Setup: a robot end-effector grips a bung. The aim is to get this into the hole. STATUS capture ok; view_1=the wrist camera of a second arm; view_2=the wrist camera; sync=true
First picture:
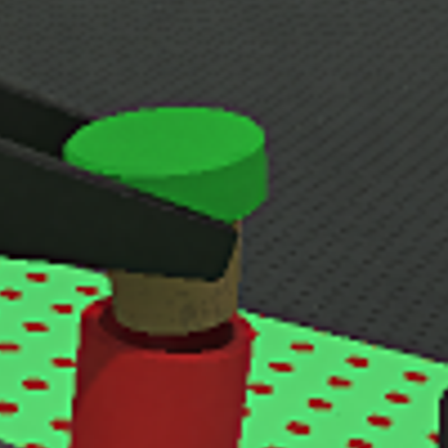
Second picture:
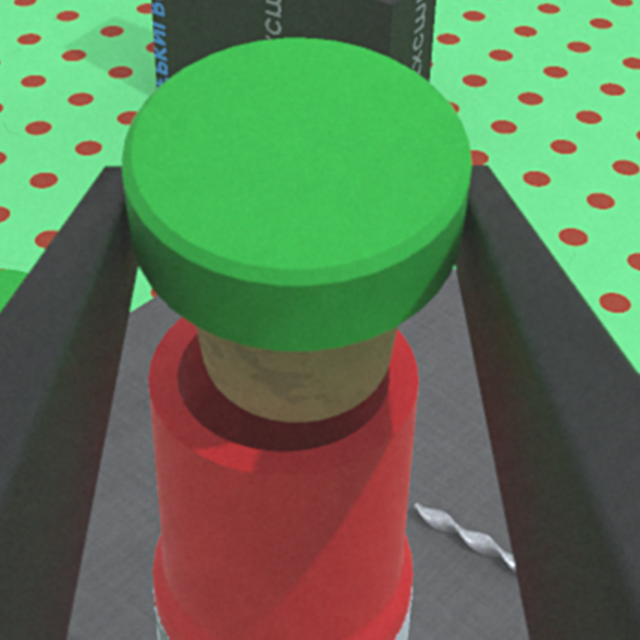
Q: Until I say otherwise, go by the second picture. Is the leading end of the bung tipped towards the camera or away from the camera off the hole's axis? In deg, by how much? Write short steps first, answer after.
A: If it were straight, the bung would be seen about 47° from end-on
It's seen about 37° from end-on
Its tail end leans 47 - 37 = 10° towards the camera, so its leading end points away from the camera
So: Away, 10 deg
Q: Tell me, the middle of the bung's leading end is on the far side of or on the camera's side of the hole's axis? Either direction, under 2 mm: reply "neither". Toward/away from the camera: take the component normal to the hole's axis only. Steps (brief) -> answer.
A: The second picture: leading end at (297, 342), hole at (283, 372)
The first picture: leading end at (176, 308), hole at (167, 325)
Let g be the gap along the axis, d the offset away from the second picture's camera, and s the offset to the right in the second picture
s ≈ 1.5 mm
In the second picture it looks 3.3 mm out along the axis: 0.72 g + 0.7 d = 3.3
In the first picture it looks 1.1 mm across the axis (right is positive): 0.98 d + 0.21 s = 1.1
Solving: g = 3.8 mm, d = 0.8 mm
So: neither
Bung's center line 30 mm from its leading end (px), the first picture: (163, 140)
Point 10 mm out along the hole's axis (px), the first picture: (173, 271)
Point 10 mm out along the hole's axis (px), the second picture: (283, 304)
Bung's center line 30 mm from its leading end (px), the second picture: (296, 148)
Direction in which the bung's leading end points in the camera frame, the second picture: [0.00, 0.68, 0.73]
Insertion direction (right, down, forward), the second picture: [-0.01, 0.80, 0.60]
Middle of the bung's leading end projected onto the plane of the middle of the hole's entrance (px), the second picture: (296, 366)
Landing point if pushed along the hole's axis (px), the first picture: (173, 328)
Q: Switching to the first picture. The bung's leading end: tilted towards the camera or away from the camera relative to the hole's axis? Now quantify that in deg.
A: Away, 2 deg
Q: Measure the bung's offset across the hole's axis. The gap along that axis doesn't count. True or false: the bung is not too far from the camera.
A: True
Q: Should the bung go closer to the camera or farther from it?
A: Farther
